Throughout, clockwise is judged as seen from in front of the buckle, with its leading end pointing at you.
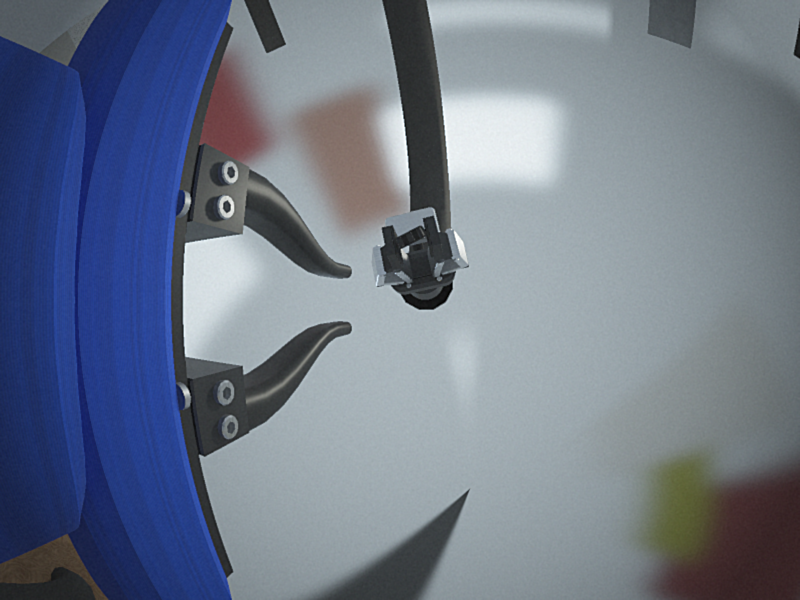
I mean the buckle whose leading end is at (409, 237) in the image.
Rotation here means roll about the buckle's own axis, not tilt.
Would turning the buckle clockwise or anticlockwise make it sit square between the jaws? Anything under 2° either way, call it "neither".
clockwise

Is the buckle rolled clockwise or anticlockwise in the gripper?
anticlockwise
